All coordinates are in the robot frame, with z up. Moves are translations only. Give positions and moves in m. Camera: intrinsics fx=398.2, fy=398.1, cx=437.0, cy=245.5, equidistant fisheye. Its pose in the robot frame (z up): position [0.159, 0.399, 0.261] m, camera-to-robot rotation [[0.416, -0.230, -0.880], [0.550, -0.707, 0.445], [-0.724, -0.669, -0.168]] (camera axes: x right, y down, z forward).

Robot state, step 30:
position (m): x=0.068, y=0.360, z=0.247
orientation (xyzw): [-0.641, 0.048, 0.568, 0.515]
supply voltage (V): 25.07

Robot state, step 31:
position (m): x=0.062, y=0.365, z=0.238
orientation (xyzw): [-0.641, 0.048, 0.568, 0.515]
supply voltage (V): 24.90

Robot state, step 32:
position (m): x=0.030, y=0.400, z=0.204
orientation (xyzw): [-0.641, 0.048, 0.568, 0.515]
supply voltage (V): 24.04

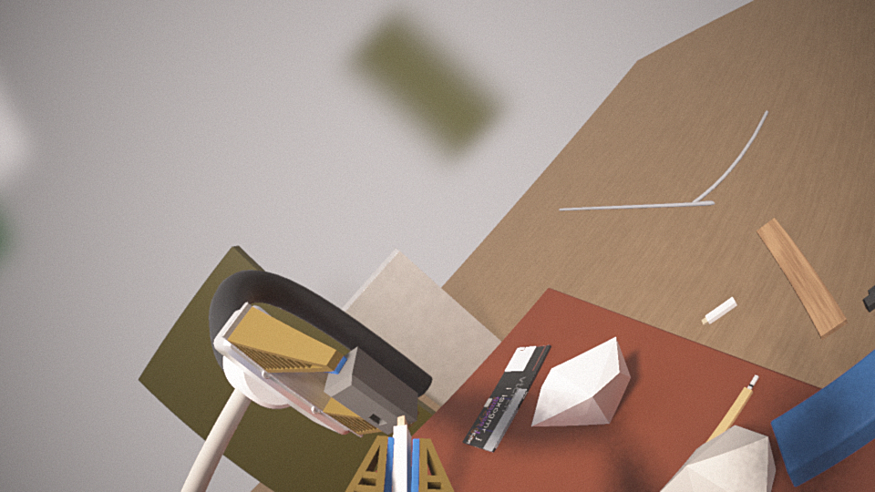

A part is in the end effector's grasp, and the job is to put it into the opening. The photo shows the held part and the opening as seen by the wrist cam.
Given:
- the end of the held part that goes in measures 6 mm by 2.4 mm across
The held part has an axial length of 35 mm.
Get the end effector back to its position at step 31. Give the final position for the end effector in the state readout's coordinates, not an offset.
x=0.062, y=0.365, z=0.238
